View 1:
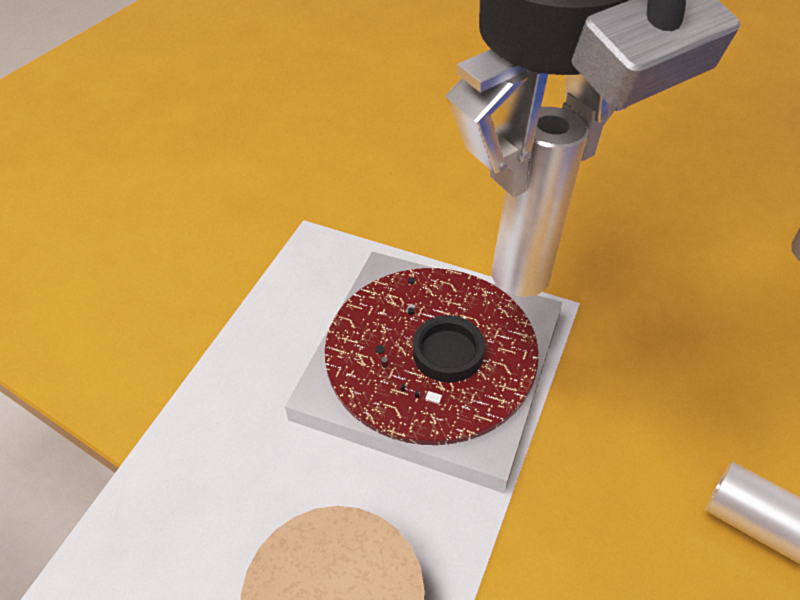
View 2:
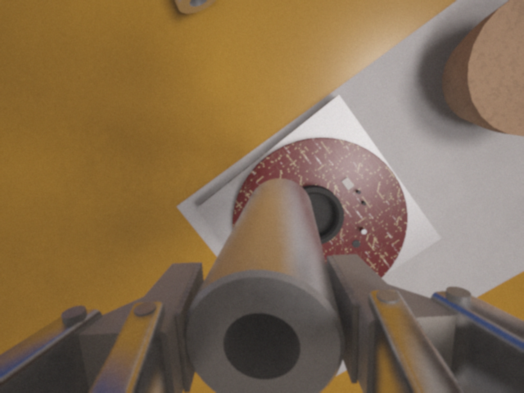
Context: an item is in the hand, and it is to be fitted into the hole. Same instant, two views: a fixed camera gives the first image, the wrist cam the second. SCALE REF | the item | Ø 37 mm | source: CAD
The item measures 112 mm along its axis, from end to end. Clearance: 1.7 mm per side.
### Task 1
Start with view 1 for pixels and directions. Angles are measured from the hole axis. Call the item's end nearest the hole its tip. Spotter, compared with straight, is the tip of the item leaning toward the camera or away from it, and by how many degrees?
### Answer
Toward the camera, 3°
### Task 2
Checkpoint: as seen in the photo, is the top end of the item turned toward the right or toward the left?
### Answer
right
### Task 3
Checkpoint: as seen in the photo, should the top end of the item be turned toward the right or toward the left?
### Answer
left
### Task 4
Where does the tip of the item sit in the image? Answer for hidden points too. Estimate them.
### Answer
(520, 275)
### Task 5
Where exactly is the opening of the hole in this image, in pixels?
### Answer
(448, 343)
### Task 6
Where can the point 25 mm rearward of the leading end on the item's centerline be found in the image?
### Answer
(526, 246)
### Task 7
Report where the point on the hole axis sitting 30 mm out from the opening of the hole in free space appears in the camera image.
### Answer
(450, 317)
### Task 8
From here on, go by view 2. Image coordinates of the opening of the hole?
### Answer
(313, 217)
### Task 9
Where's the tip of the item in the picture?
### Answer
(279, 209)
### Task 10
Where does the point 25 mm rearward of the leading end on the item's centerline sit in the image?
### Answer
(277, 223)
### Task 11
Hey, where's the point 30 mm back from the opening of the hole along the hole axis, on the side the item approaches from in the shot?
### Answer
(318, 228)
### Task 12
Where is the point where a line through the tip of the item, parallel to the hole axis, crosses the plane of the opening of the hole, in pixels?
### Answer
(277, 183)
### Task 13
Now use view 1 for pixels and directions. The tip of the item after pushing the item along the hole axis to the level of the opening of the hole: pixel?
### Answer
(508, 352)
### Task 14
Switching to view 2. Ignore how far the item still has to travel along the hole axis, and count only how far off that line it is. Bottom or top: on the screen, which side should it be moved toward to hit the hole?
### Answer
bottom
